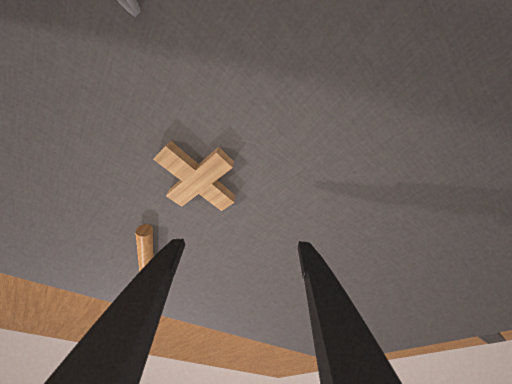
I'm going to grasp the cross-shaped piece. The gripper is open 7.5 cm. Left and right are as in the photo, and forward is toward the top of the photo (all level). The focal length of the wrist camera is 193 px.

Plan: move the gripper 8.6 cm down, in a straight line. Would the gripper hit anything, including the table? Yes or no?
Yes

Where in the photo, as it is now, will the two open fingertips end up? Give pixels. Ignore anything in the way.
[210, 170] and [285, 172]

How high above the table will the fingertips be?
0.4 cm
